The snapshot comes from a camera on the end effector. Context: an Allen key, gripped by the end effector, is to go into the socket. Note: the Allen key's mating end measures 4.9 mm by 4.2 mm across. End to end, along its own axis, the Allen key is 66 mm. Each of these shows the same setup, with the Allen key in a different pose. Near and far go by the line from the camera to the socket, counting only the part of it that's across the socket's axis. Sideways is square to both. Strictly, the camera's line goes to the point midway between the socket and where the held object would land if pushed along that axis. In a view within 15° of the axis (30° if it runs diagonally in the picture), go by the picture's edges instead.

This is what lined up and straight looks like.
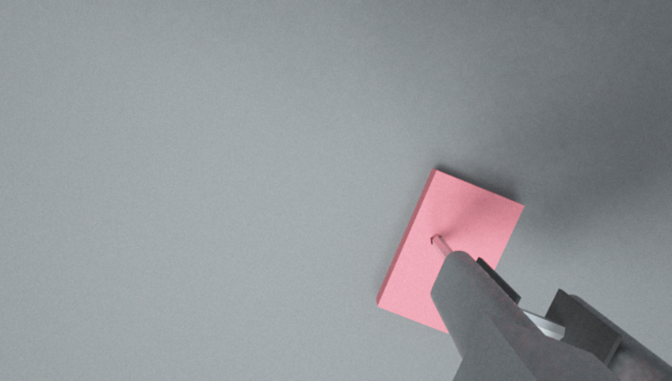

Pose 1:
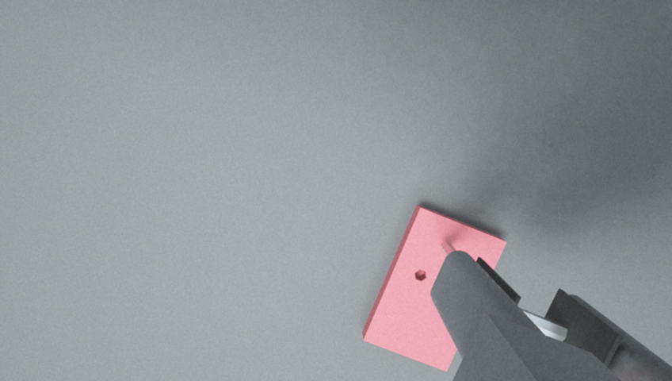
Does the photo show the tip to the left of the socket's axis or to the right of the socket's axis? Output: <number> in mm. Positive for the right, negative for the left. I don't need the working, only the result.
9.1

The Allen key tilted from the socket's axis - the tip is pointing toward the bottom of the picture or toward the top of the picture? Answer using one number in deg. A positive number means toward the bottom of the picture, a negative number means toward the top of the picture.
1
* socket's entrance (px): [420, 275]
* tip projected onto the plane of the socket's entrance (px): [443, 243]
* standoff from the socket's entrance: 4.2 mm

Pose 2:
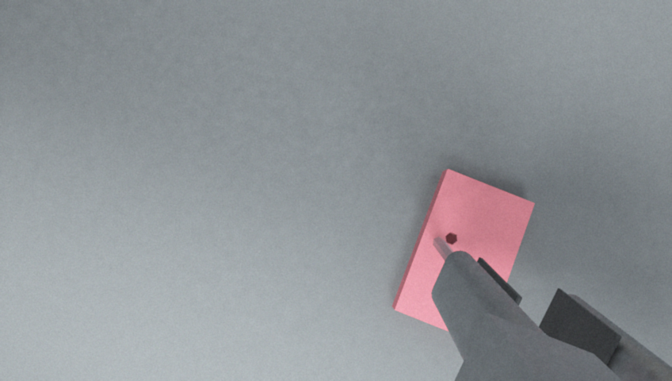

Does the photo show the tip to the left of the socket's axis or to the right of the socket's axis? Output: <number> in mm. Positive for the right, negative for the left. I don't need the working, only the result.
-6.1

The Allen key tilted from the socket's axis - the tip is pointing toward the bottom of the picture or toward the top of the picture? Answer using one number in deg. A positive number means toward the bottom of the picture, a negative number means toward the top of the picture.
-14
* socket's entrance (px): [451, 238]
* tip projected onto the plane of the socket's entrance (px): [436, 241]
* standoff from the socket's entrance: 2.4 mm

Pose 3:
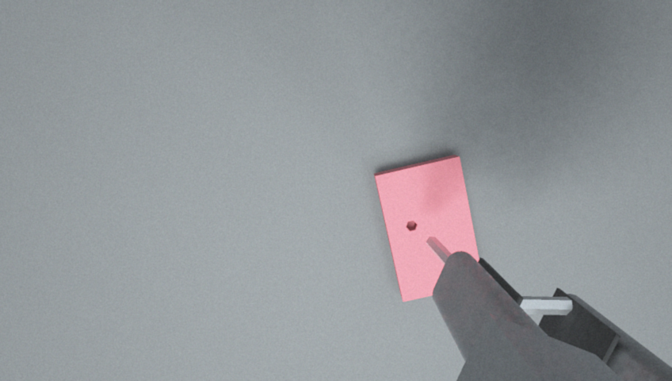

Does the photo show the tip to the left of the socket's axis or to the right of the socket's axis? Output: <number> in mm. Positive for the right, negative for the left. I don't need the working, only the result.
3.7

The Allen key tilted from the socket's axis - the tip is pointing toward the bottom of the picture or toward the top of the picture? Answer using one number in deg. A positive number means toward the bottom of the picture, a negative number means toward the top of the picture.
1
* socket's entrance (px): [411, 225]
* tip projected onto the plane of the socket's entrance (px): [419, 225]
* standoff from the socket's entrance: 27.1 mm

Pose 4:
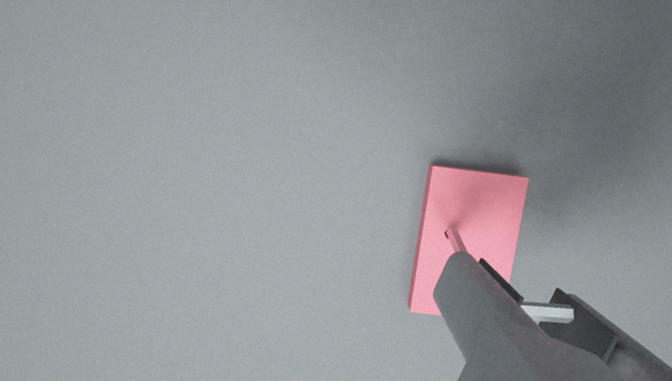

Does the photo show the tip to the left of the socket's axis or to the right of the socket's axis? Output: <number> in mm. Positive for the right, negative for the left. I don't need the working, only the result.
0.0

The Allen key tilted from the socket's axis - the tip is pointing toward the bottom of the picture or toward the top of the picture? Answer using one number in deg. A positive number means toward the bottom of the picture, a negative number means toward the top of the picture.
-5
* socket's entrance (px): [450, 233]
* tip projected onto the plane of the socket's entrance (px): [450, 230]
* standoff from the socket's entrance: 2.5 mm

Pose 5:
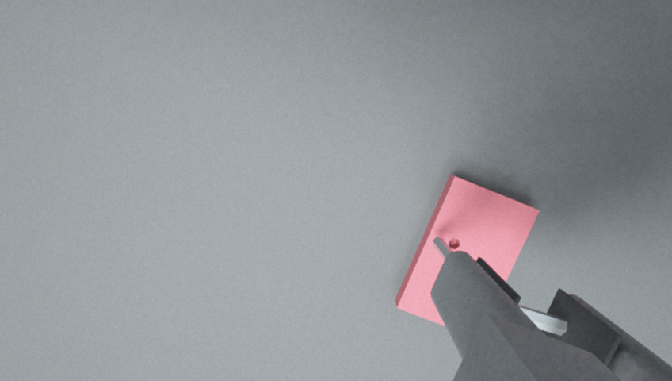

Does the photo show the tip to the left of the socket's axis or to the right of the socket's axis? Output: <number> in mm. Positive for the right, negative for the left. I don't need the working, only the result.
-9.0

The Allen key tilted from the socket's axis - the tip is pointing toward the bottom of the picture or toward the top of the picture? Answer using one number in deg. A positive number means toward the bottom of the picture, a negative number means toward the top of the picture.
0
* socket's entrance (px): [454, 243]
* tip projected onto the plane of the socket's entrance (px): [433, 236]
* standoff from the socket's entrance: 9.0 mm

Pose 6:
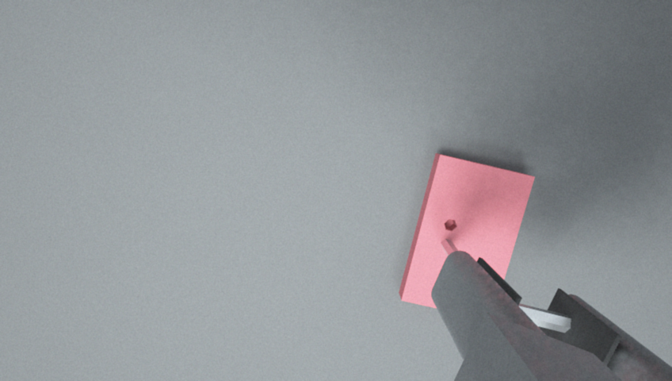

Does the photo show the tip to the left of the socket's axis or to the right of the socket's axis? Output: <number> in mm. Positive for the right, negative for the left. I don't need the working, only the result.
-1.5

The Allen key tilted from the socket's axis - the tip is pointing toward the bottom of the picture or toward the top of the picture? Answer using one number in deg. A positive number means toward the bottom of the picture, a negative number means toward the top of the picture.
1
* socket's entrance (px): [450, 225]
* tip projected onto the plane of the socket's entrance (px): [446, 243]
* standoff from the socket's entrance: 0.3 mm

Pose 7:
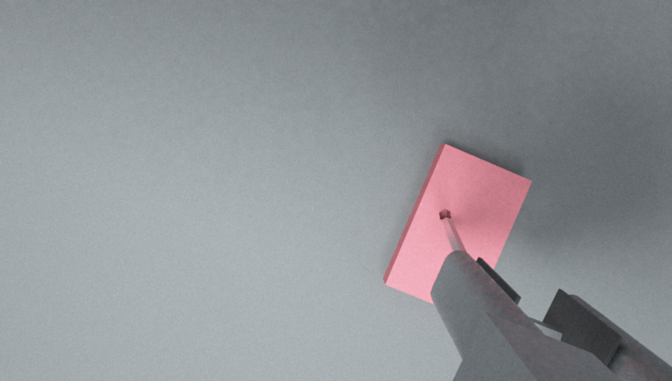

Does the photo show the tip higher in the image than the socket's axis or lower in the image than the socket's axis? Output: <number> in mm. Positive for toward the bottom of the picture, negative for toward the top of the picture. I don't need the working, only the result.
2.4
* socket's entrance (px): [445, 215]
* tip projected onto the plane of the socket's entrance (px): [444, 221]
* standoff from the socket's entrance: 2.6 mm
